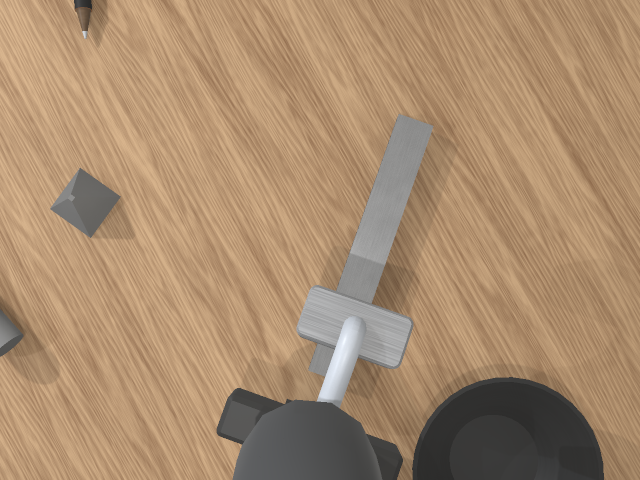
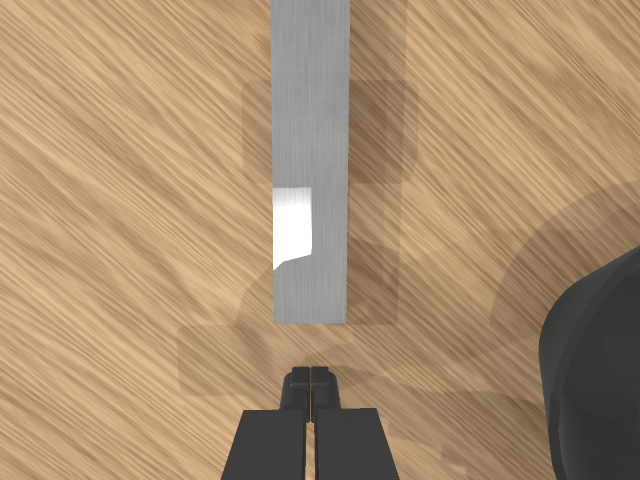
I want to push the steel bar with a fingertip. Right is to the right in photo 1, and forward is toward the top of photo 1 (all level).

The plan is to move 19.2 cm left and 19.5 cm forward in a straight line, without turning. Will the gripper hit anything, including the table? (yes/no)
yes
